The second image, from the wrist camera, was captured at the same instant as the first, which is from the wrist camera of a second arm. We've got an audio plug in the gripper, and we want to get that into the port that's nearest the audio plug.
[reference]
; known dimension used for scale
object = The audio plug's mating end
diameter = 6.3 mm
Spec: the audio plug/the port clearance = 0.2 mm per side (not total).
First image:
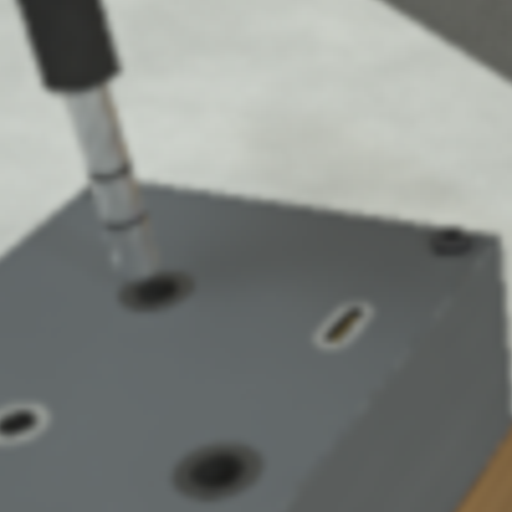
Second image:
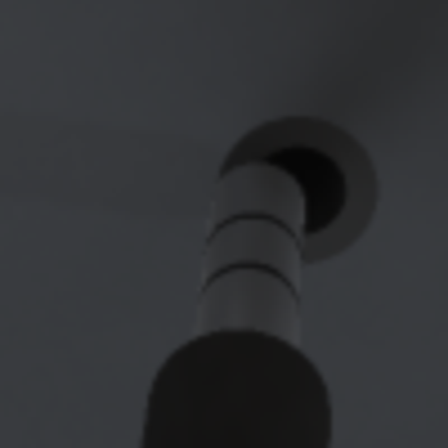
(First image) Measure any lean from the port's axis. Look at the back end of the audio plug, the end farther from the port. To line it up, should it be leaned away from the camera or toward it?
Toward it
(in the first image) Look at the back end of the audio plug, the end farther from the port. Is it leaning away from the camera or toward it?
Away
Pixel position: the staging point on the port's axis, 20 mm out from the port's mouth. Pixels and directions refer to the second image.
[306, 322]
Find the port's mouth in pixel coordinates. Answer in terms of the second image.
[297, 191]
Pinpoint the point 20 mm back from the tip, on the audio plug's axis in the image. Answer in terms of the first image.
[103, 147]
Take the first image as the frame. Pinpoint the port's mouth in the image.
[156, 290]
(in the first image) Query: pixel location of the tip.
[141, 274]
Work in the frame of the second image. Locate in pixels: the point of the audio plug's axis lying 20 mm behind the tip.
[246, 332]
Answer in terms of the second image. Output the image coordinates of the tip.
[258, 200]
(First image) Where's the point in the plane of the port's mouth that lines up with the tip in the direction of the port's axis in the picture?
[143, 285]
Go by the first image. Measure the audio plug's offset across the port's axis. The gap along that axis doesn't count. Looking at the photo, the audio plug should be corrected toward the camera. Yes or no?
Yes
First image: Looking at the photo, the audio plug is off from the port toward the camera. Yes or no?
No
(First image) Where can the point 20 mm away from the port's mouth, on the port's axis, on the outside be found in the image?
[124, 165]
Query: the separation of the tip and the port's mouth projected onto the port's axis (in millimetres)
1.8
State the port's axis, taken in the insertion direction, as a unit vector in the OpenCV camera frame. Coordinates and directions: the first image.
[0.10, 0.76, 0.64]
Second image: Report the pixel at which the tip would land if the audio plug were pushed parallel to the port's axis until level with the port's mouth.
[258, 189]
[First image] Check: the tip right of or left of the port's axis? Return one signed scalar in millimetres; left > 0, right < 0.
+1.5
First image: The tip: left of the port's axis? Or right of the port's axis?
Left
